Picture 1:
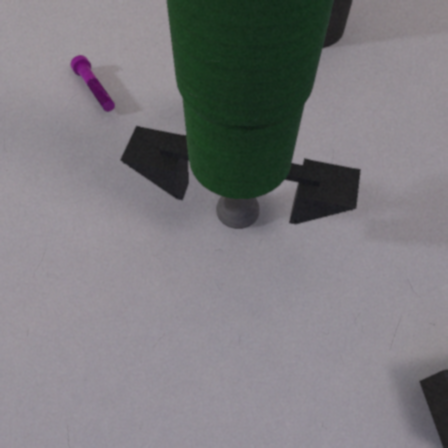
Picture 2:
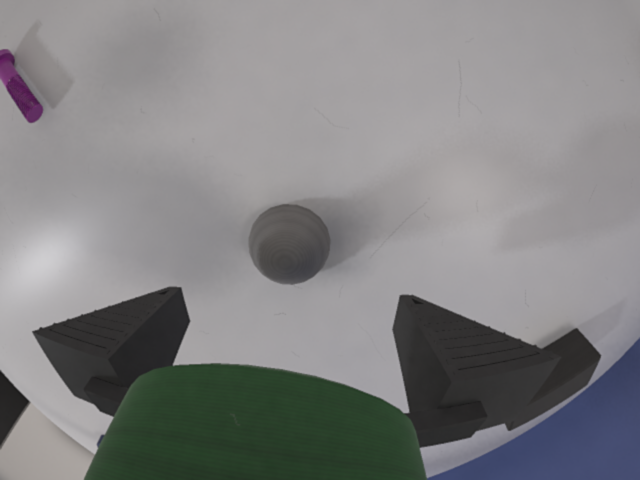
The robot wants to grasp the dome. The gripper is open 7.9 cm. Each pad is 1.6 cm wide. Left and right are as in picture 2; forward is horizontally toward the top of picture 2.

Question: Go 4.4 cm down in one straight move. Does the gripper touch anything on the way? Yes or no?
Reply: Yes
